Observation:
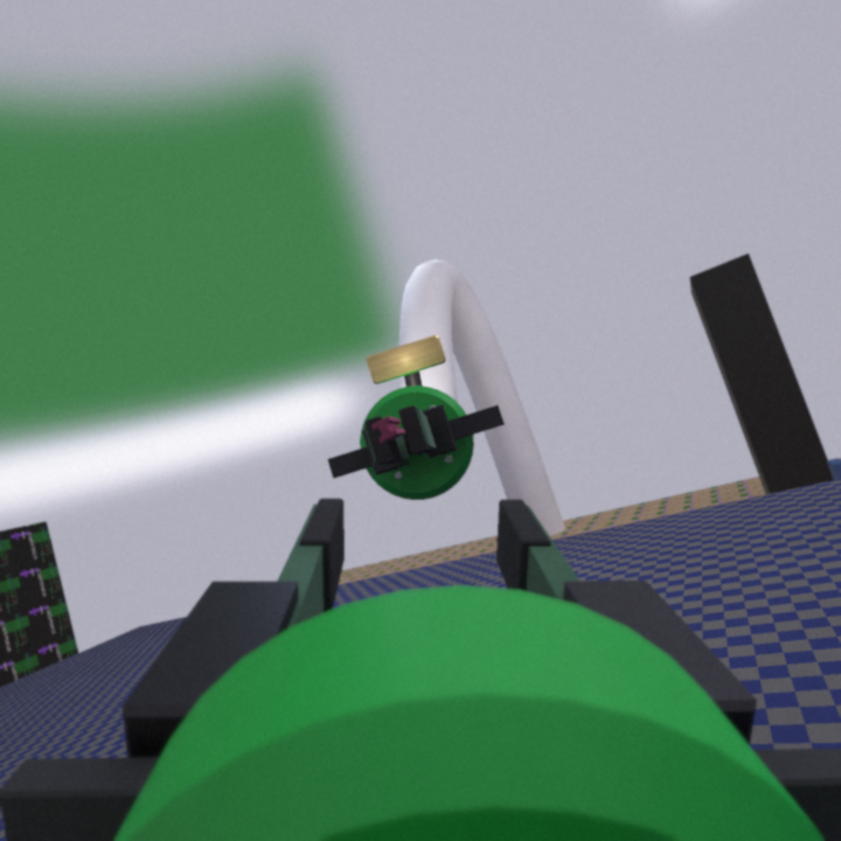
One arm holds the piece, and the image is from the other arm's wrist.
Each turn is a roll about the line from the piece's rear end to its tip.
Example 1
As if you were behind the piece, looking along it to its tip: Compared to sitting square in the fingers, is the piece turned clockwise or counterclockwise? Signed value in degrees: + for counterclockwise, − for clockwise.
-11
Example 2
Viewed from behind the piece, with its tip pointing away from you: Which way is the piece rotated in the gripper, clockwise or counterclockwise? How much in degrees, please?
11 deg clockwise
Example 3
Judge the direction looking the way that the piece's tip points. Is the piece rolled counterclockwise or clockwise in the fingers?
Clockwise
